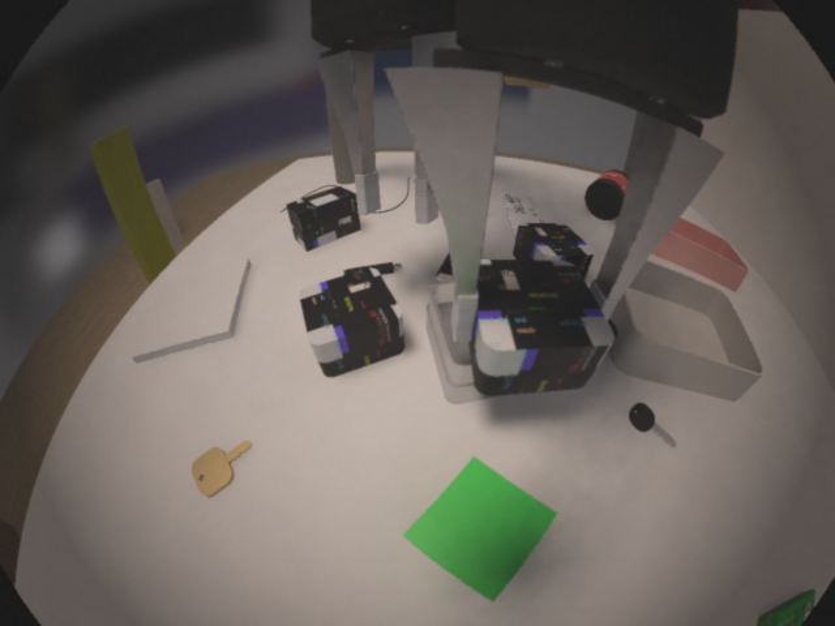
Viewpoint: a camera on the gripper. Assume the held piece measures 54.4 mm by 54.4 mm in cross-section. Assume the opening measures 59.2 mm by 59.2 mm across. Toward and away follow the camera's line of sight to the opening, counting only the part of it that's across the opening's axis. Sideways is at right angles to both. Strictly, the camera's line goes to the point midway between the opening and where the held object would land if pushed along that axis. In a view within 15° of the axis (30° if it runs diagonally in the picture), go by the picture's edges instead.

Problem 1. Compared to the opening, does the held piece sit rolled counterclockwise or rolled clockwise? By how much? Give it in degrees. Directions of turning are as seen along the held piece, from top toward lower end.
clockwise, 10°

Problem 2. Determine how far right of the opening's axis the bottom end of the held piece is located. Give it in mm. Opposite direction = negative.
19

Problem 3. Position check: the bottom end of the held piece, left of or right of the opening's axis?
right

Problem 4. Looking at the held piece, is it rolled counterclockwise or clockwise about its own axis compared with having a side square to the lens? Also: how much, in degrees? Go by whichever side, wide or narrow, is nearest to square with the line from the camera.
counterclockwise, 27°

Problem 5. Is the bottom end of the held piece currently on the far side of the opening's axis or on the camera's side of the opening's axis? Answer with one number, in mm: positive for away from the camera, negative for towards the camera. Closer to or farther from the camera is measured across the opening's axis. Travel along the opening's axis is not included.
-22
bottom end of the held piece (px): [524, 344]
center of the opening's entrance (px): [494, 312]
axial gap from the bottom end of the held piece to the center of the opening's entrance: 6 mm
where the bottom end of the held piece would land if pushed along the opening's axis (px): [521, 351]
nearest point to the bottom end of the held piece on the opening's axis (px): [496, 305]
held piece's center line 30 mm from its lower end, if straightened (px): [540, 297]
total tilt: 2°
